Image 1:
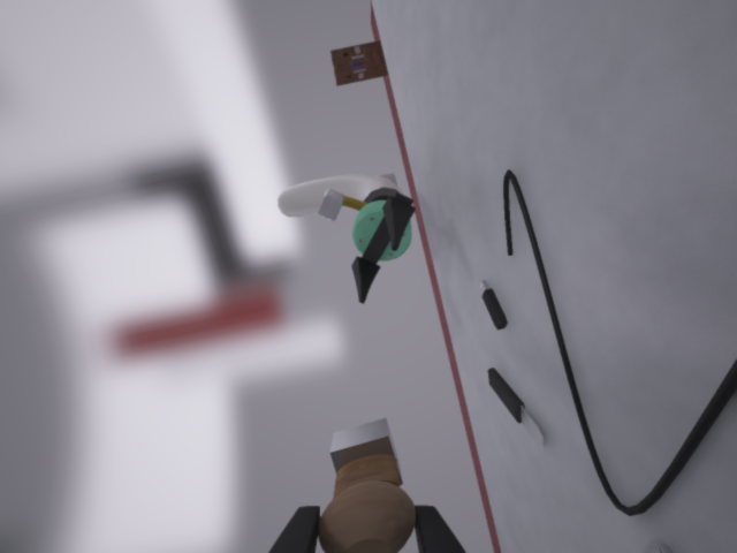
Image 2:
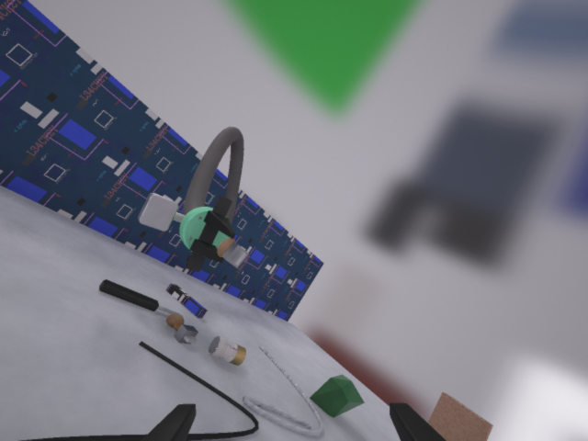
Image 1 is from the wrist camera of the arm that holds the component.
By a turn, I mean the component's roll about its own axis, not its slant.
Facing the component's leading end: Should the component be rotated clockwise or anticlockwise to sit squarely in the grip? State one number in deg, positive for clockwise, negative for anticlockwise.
-16
